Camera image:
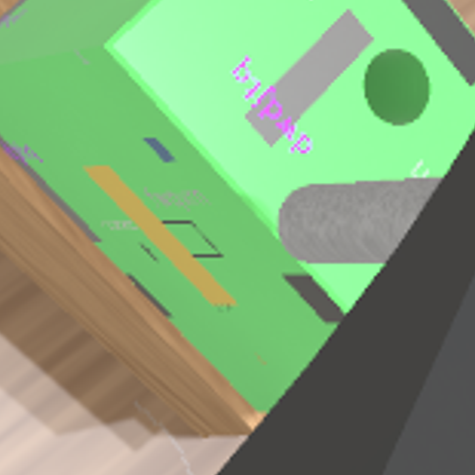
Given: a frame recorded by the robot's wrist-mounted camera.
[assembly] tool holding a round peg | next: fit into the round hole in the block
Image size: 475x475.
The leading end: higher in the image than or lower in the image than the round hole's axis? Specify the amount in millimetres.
lower, 13.8 mm
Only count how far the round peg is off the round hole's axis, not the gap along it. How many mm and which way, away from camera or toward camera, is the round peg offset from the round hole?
18.7 mm toward the camera.
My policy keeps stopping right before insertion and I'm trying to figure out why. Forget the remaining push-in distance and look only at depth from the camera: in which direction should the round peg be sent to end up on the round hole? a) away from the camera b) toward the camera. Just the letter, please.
a
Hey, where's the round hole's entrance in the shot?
(397, 87)
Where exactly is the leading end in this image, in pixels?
(313, 223)
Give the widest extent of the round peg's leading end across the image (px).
79 px
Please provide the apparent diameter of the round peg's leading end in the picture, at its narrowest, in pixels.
70 px
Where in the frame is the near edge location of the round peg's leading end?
(277, 227)
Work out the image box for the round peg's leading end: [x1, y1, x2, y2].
[277, 184, 347, 263]
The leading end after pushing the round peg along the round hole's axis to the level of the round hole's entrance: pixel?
(256, 225)
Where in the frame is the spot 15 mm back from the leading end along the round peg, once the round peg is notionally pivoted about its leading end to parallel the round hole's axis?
(395, 220)
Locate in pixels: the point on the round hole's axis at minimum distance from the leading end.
(455, 79)
